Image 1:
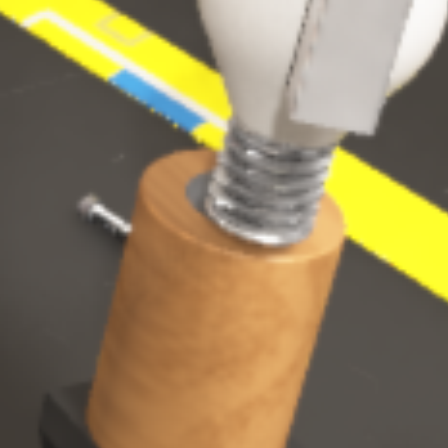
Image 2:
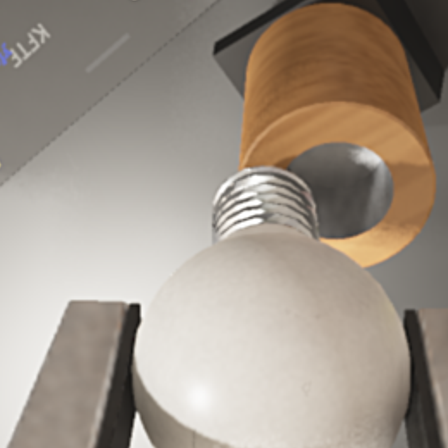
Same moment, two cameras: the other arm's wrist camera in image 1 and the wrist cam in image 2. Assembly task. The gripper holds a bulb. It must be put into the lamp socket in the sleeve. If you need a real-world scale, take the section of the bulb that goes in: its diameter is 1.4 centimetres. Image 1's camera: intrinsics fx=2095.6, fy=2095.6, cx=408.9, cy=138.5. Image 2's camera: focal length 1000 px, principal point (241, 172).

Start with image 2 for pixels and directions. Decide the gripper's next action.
Tilt the bulb's tail end 2° to the left, pivoting on its leading end. Move the bulb 9.8 mm to the right. Then slide it straight in.
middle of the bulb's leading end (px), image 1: (258, 219)
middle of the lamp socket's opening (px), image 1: (245, 201)
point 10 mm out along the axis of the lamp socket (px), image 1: (262, 133)
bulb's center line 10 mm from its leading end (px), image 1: (278, 147)
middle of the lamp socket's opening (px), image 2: (336, 192)
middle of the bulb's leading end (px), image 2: (263, 207)
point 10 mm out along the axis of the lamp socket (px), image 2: (339, 233)
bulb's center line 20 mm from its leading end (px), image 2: (267, 302)
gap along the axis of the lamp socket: 3.3 mm
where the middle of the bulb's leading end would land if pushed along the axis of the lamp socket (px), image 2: (264, 194)
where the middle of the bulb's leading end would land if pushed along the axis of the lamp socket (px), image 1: (252, 241)
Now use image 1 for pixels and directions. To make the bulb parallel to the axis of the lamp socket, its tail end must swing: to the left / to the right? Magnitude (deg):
left, 1°
